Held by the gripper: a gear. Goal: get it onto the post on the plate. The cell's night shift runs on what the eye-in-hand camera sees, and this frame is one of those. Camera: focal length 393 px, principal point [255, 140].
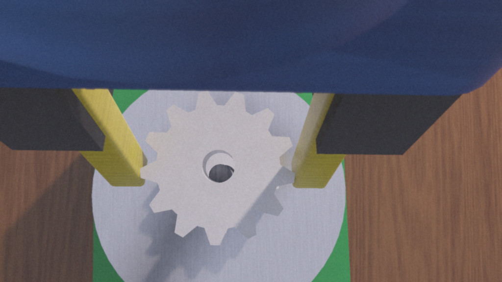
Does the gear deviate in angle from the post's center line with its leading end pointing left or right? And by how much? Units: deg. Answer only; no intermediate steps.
0.0°
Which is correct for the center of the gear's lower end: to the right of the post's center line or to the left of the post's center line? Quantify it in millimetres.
0.0 mm
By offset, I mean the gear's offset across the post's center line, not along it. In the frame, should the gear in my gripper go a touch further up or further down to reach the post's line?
down
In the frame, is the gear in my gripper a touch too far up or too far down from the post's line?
up
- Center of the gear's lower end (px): [220, 167]
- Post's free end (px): [220, 175]
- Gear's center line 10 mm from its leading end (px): [219, 166]
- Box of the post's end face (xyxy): [208, 164, 232, 187]
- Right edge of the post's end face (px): [232, 175]
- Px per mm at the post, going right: 2.7
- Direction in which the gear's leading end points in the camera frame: [-0.04, 0.10, 0.99]
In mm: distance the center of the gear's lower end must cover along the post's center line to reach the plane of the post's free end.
Hard to tell from nearly end-on: roughly 0 to 12 mm. A look from the side would help.
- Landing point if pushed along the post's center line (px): [220, 167]
